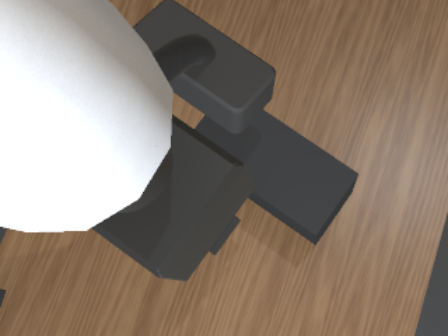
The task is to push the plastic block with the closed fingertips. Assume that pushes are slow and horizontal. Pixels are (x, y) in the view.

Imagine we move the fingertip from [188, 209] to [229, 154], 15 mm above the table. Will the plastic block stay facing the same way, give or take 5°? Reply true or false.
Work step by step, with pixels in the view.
In the view, it goes mostly up.
The center of mass is at [274, 169]. Projected to the push's height, it's at [275, 175].
The push's line passes left of the center of mass.
Pushing up, left of the center of mass, turns it clockwise.
Answer: false
